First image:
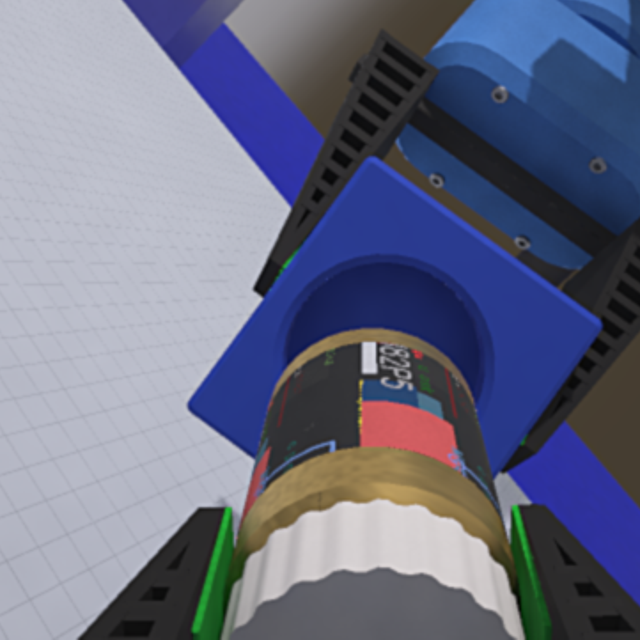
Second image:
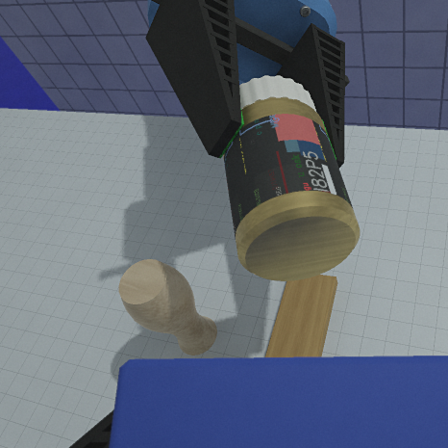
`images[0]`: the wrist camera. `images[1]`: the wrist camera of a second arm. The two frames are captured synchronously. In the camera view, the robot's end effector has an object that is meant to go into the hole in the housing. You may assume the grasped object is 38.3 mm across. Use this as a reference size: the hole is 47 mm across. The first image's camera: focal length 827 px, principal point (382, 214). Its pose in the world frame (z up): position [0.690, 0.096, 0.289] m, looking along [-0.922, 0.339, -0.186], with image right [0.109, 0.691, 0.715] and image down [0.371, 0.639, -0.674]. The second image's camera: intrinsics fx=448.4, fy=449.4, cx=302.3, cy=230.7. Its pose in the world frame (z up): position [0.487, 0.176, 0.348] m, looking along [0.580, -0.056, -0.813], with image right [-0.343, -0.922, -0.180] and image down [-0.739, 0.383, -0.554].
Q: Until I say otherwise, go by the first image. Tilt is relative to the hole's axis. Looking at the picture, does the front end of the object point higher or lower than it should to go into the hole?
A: higher

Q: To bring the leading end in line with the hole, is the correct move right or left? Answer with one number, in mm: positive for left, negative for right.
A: -2.5

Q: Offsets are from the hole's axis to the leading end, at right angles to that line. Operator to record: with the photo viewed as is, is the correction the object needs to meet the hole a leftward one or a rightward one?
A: Rightward

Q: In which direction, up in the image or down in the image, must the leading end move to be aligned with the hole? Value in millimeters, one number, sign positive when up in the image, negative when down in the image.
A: 5.4

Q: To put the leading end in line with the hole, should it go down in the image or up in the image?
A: up
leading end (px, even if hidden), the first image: (371, 420)
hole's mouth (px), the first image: (383, 365)
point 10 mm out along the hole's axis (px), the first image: (384, 371)
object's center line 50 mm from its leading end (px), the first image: (372, 617)
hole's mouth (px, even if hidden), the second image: (307, 371)
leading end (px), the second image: (301, 251)
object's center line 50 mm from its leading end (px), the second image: (273, 140)
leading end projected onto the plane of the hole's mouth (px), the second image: (302, 372)
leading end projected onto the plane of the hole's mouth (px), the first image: (373, 389)

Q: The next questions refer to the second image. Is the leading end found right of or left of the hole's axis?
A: left

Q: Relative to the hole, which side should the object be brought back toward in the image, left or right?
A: Right

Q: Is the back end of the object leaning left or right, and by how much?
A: Left, 11.2°

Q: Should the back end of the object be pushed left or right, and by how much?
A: Right, 11.2°

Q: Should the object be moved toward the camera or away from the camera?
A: toward the camera

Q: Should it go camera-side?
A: Yes.
